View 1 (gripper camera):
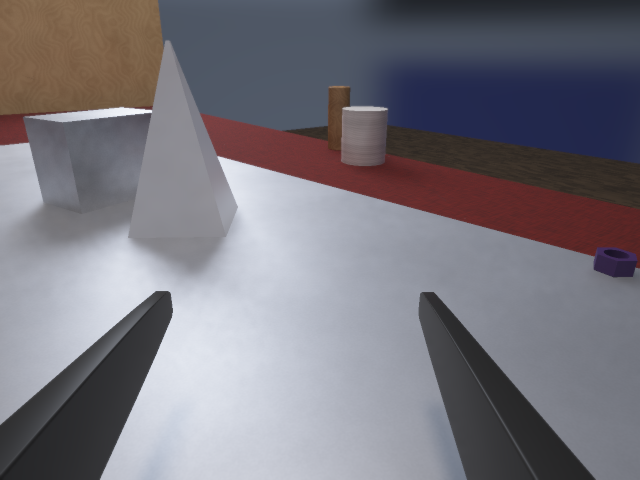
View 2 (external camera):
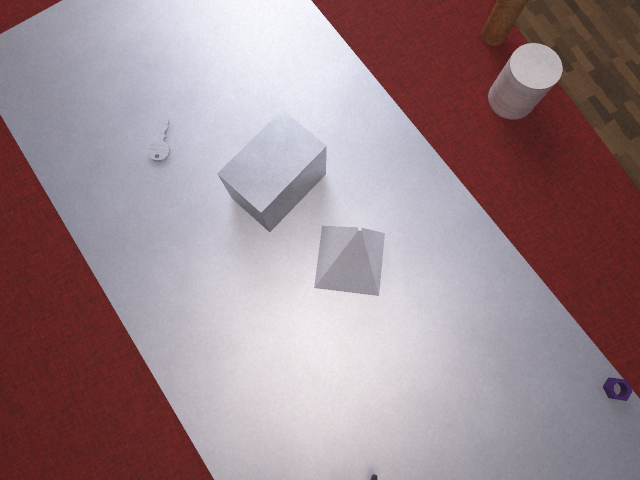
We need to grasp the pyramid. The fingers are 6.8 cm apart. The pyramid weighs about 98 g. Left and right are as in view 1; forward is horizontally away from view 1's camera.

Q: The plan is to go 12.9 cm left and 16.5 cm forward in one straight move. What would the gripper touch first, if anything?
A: The pyramid
